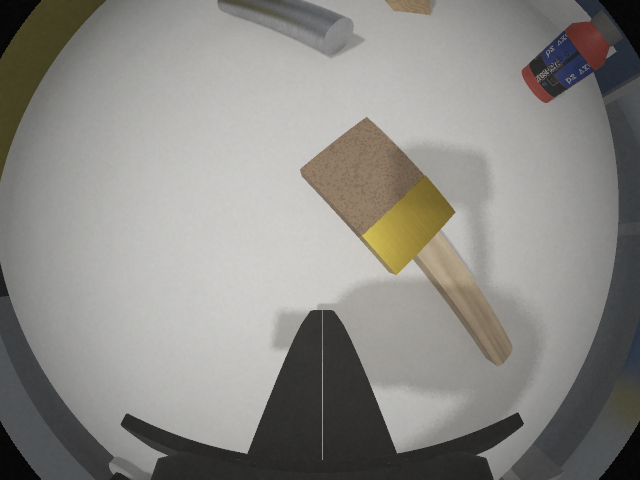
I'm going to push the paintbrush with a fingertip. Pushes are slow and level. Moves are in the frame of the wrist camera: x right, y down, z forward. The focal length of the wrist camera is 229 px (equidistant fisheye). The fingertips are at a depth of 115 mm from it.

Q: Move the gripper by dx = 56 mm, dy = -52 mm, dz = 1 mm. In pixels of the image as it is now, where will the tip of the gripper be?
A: (424, 213)

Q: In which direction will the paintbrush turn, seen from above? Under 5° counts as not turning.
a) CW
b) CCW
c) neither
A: a
